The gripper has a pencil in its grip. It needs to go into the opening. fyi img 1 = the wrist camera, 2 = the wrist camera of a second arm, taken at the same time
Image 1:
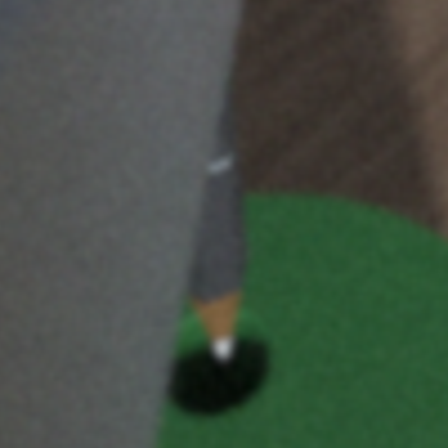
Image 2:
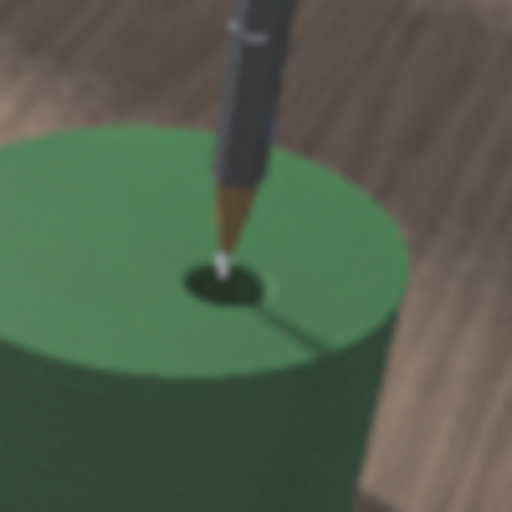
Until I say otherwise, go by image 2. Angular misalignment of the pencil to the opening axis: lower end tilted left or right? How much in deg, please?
0°
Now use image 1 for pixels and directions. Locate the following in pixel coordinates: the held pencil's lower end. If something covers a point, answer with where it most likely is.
(223, 352)
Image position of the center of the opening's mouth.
(215, 360)
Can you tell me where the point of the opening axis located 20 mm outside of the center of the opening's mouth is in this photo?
(201, 250)
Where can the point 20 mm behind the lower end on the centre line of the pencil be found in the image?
(209, 241)
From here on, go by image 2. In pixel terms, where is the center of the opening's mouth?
(227, 283)
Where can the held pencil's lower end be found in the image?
(222, 275)
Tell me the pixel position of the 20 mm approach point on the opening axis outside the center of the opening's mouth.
(248, 150)
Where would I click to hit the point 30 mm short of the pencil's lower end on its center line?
(255, 67)
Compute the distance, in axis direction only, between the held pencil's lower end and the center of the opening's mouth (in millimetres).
1.5 mm
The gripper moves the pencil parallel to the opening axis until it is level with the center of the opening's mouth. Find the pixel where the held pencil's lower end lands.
(221, 284)
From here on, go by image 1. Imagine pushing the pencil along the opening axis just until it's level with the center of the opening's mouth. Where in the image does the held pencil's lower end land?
(224, 360)
